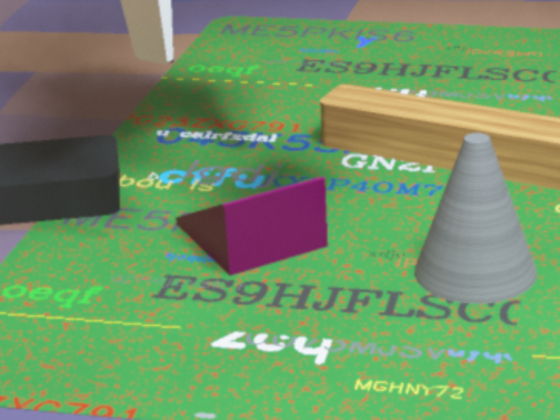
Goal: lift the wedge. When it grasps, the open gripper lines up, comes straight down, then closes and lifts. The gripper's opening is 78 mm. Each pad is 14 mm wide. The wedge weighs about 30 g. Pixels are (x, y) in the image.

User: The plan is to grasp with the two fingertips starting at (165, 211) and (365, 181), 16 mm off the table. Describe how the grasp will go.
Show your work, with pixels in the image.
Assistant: Way in: clear.
The fingers overlap it by 8 mm from their tips.
Width at the pads: 42 mm
Once gripped, the pads press on it about 20° from head-on.
Weight: about 30 g
Center of mass: (257, 218), 6 mm horizontally from the middle of where it's gripped
The pads can hold that.
Answer: It's held firmly, and lifts cleanly.
